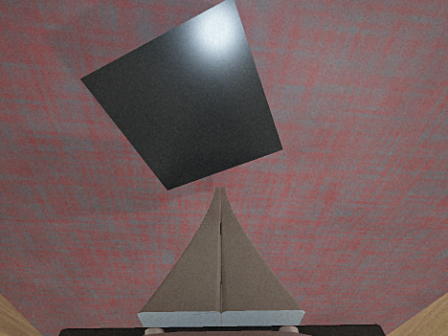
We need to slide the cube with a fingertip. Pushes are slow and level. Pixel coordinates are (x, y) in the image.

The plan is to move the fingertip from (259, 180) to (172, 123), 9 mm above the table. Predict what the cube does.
It slides, and turns clockwise by about 35° (seen from above).
